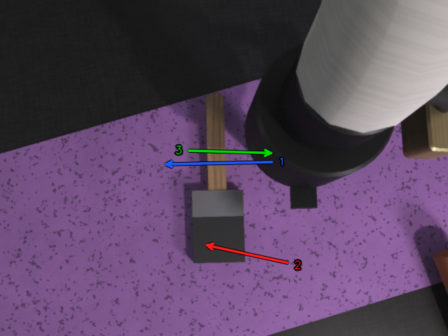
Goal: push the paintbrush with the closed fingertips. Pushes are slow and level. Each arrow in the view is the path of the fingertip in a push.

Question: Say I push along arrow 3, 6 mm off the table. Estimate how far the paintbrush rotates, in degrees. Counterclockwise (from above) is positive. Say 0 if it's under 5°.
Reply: -44
